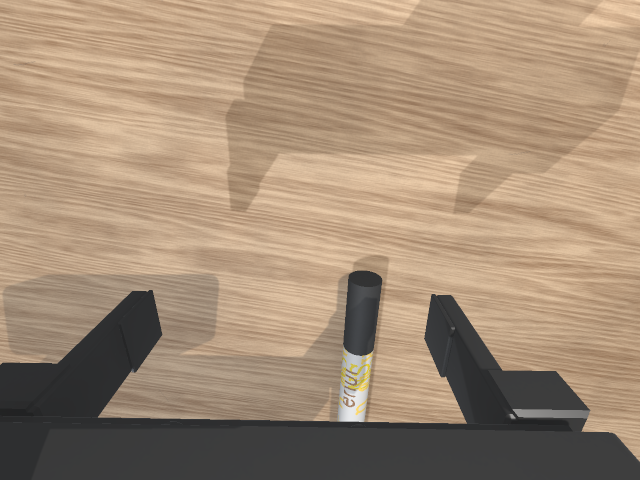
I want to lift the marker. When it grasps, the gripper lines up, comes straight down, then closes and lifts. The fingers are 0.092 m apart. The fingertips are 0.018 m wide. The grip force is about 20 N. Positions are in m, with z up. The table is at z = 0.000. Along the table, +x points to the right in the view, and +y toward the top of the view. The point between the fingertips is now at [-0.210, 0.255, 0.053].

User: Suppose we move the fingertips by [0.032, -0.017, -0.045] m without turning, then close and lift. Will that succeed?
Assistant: Yes
